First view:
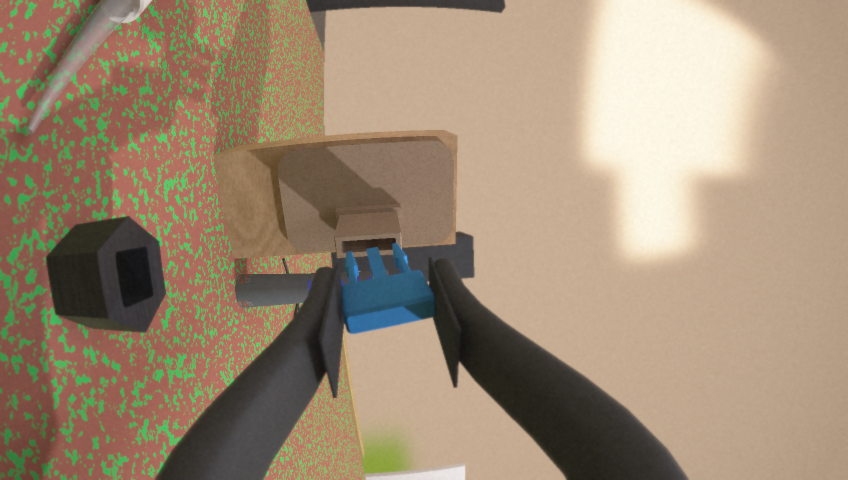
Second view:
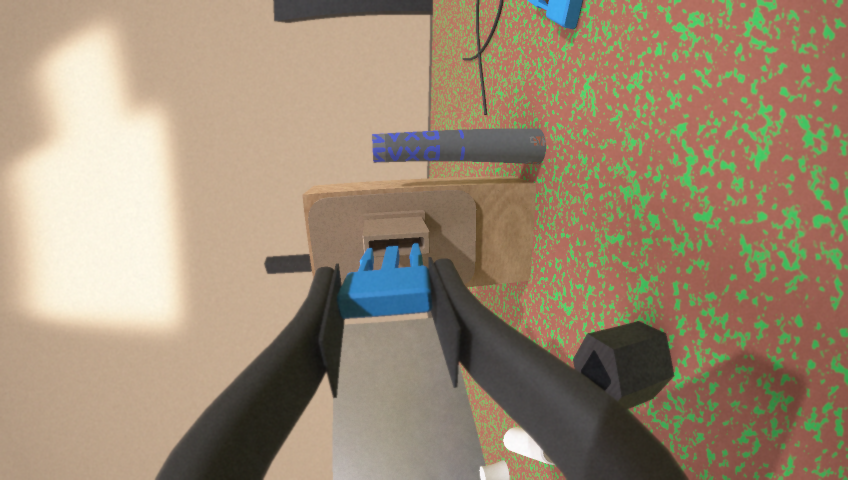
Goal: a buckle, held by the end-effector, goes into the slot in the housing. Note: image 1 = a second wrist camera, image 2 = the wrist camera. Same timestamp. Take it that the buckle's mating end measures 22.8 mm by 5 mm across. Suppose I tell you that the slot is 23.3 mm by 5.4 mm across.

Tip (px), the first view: (372, 253)
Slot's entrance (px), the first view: (368, 245)
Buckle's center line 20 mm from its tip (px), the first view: (379, 277)
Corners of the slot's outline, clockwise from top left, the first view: (339, 241), (395, 237), (396, 249), (341, 253)
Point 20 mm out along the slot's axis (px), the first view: (367, 268)
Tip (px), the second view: (393, 251)
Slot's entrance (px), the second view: (396, 244)
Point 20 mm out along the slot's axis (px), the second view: (400, 262)
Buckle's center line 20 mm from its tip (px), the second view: (389, 271)
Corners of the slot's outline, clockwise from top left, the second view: (368, 240), (424, 236), (424, 249), (369, 252)
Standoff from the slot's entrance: 8 mm
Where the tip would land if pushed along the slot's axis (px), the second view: (392, 245)
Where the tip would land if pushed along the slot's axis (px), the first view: (372, 244)
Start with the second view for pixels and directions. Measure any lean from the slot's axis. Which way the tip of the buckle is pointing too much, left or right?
It points too much to the right.
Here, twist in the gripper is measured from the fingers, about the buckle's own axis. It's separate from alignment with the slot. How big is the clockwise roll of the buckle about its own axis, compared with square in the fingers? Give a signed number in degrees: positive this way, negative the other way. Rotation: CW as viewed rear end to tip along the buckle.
-4
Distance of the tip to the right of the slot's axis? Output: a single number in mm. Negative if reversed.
-2
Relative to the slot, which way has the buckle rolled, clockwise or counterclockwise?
Counterclockwise
